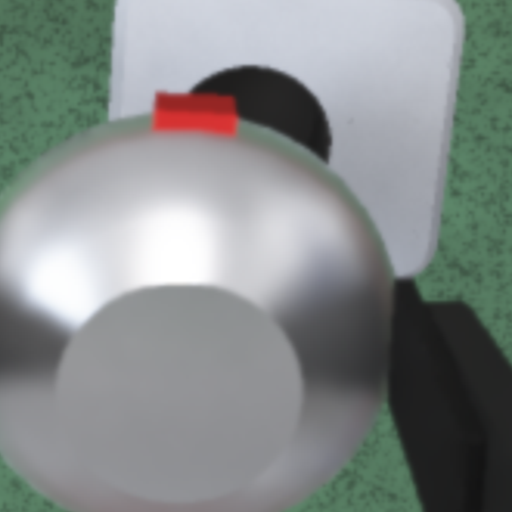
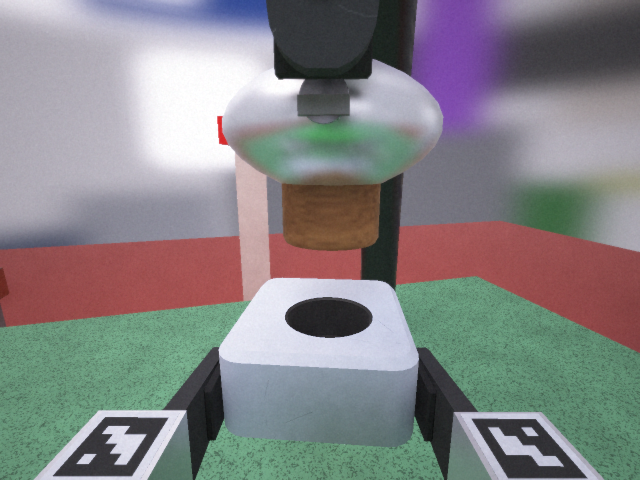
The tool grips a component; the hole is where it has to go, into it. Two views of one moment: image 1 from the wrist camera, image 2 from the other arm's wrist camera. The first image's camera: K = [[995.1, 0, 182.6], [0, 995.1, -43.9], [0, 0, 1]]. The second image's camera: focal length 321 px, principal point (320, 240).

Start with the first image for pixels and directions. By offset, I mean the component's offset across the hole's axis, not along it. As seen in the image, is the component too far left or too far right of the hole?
Too far left

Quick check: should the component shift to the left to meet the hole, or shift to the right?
It should shift to the right.

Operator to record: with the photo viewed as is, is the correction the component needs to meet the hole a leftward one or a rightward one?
Rightward
